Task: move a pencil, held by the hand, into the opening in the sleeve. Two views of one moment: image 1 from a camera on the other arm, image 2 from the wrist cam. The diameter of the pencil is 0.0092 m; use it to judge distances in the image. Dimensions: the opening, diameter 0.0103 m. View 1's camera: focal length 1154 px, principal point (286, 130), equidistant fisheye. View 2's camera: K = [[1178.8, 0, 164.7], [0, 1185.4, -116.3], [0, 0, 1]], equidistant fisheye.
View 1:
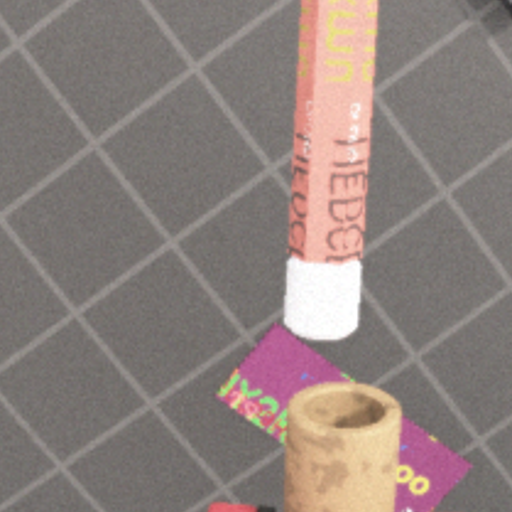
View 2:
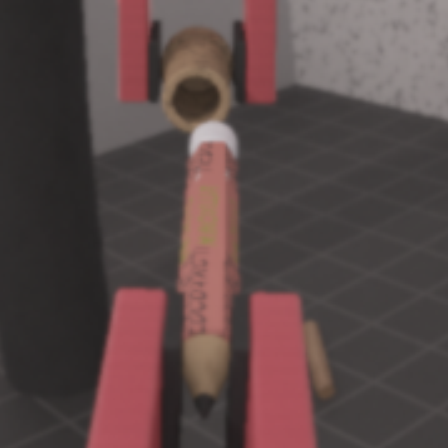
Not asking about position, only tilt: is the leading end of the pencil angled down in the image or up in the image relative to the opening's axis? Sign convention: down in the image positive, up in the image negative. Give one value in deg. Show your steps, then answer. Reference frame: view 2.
Leading end at (213, 141)
50 mm back along its center line: (210, 250)
If it were straight, that would be at (216, 222)
The difference has a component of 28.8 px down in the image
At about 5.67 px/mm, that's 28.8 / 5.67 = 5.1 mm
Its tail end leans asin(5.1 / 50) = 6° that way, so its leading end points up in the image
Answer: -6
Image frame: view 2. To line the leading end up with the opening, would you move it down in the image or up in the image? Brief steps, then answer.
Leading end at (213, 141), opening at (196, 100)
Gap along the axis ≈ 7.2 mm
Pushed straight in, it lands at (213, 132)
Its miss has a component of 31.5 px down in the image
Scale that way ≈ 4.61 px/mm
Offset = 31.5 / 4.61 = 6.8 mm
Answer: Up
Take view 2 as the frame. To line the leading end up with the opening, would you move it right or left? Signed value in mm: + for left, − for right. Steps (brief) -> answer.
Leading end at (213, 141), opening at (196, 100)
Gap along the axis ≈ 7.2 mm
Pushed straight in, it lands at (213, 132)
Its miss has a component of 16.8 px right
Scale that way ≈ 4.76 px/mm
Offset = 16.8 / 4.76 = 3.5 mm
Answer: 3.5
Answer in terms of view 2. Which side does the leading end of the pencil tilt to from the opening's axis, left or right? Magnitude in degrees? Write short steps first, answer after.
Leading end at (213, 141)
50 mm back along its center line: (210, 250)
If it were straight, that would be at (216, 222)
The difference has a component of 6.3 px left
At about 6.08 px/mm, that's 6.3 / 6.08 = 1.0 mm
Its tail end leans asin(1.0 / 50) = 1° that way, so its leading end points right
Answer: Right, 1°
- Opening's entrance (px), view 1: (344, 406)
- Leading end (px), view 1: (320, 330)
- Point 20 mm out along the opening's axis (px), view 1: (351, 257)
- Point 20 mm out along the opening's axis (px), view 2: (196, 124)
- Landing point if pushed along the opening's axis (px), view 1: (318, 380)
